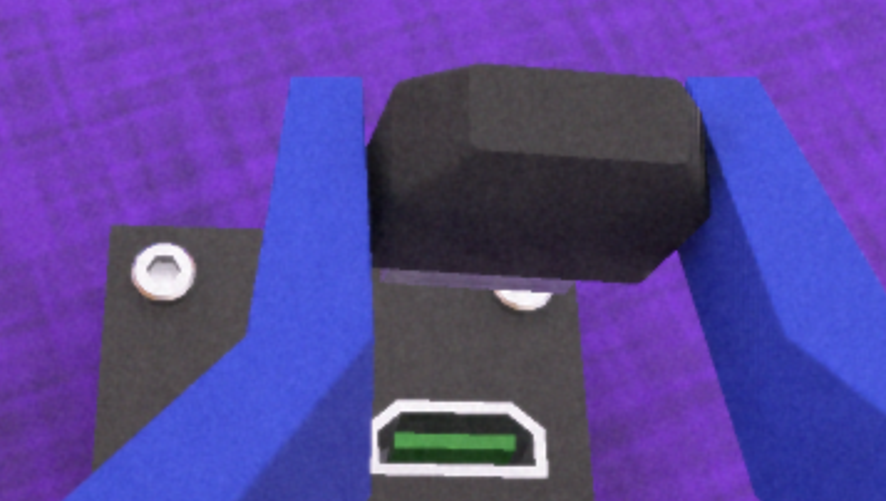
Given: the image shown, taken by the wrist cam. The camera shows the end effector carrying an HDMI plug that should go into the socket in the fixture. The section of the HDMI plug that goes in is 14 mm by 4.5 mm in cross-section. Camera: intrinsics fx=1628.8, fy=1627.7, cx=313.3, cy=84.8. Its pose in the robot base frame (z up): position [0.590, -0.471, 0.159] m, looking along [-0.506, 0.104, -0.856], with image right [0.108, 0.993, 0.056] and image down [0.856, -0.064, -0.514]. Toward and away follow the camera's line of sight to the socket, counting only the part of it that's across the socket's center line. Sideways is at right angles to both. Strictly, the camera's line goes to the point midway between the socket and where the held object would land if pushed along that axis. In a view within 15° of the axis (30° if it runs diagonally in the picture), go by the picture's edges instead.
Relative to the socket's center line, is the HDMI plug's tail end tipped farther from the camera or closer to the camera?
Closer

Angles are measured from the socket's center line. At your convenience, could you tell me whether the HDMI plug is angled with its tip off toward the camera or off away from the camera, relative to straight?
Away

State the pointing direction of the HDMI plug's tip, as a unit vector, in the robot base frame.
[-0.11, -0.08, -0.99]

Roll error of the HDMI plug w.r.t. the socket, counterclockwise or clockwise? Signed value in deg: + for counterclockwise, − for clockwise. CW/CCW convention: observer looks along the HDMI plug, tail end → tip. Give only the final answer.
0.0

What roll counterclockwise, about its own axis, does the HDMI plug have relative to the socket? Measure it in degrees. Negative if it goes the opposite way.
0.0

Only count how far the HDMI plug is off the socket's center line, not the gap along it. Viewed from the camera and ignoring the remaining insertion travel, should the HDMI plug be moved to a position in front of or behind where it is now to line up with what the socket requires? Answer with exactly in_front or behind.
in_front

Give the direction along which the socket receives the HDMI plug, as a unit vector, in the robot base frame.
[0.00, 0.00, -1.00]

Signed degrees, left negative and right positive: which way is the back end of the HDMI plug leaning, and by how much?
+7.0°

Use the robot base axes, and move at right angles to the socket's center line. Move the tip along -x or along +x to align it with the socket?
+x

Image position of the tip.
(472, 261)

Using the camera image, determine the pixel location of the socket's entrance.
(456, 438)

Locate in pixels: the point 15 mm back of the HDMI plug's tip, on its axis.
(524, 189)

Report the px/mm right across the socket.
11.0

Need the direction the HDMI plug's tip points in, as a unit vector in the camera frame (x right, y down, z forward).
[-0.15, 0.42, 0.90]

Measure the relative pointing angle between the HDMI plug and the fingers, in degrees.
56.2

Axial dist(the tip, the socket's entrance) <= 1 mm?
No

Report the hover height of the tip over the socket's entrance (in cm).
3.3

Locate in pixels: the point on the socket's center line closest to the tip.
(514, 292)

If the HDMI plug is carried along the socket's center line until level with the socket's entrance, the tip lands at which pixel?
(422, 411)
